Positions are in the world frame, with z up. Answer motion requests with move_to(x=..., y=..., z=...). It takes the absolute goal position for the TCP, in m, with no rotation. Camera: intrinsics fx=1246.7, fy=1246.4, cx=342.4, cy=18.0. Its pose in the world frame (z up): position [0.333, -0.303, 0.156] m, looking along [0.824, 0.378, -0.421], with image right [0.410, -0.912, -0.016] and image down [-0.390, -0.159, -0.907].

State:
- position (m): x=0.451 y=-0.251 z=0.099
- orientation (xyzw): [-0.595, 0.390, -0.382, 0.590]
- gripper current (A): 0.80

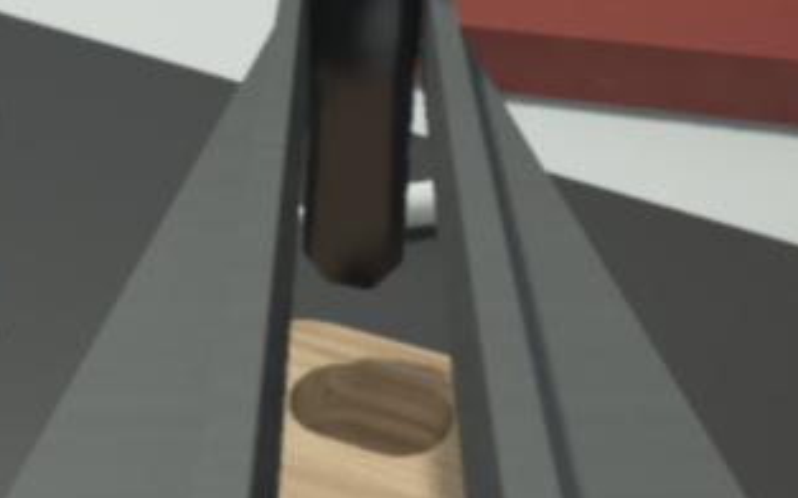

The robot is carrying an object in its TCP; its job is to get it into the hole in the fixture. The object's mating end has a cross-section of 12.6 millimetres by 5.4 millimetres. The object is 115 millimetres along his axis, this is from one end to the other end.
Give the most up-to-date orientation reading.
[-0.595, 0.390, -0.382, 0.590]

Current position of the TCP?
x=0.451 y=-0.251 z=0.099

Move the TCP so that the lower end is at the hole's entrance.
move_to(x=0.442, y=-0.257, z=0.089)
